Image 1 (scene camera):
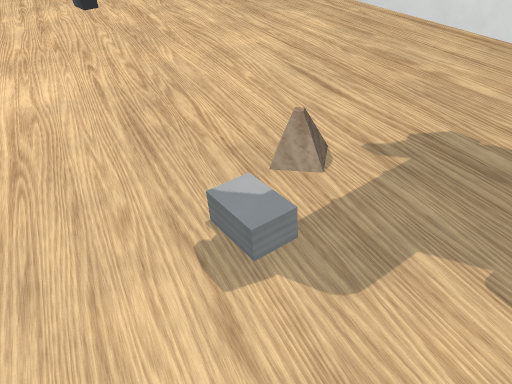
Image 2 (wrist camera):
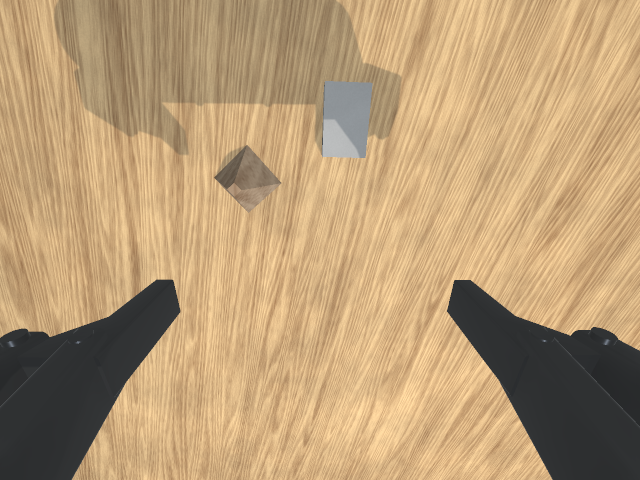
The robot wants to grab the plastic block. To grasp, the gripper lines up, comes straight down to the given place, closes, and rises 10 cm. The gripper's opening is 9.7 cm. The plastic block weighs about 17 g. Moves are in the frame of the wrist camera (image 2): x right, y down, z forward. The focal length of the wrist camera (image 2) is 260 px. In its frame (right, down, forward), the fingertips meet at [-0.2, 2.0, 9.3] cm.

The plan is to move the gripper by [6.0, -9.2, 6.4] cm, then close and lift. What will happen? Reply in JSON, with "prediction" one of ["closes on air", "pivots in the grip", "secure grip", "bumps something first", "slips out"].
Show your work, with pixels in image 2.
Open fingertips: [336, 120] and [495, 122]
Their height above the table: 0.9 cm
Way in: a finger hits the plastic block at [327, 132].
Answer: {"prediction": "bumps something first"}
